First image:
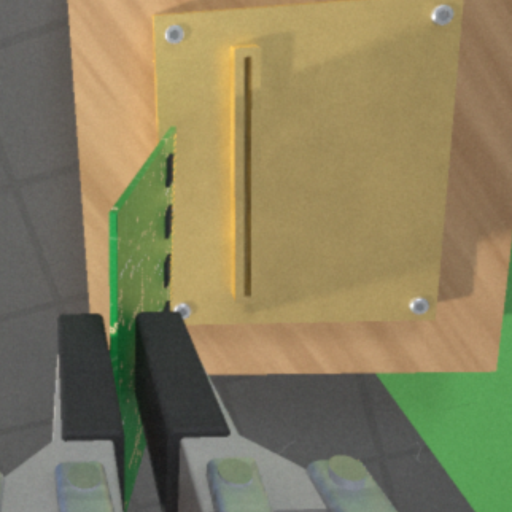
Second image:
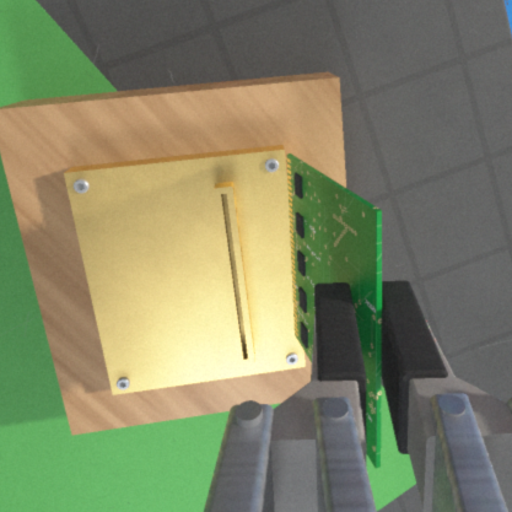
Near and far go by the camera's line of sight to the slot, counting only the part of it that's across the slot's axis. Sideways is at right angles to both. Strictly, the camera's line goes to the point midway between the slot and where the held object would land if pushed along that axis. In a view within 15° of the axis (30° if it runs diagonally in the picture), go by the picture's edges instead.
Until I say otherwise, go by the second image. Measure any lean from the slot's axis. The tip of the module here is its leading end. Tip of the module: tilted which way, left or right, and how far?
15° to the left
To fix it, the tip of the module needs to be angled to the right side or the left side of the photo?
It needs to be angled to the right side.
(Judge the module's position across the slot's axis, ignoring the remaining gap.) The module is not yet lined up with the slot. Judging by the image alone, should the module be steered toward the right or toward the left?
Toward the left
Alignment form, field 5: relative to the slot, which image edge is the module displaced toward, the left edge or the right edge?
Right edge
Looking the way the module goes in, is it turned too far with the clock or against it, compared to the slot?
With it
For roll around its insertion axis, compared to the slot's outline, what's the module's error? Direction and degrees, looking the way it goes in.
Clockwise 3°
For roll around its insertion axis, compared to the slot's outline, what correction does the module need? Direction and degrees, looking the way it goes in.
Counterclockwise 3°
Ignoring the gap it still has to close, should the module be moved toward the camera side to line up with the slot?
No
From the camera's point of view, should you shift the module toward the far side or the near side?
The far side
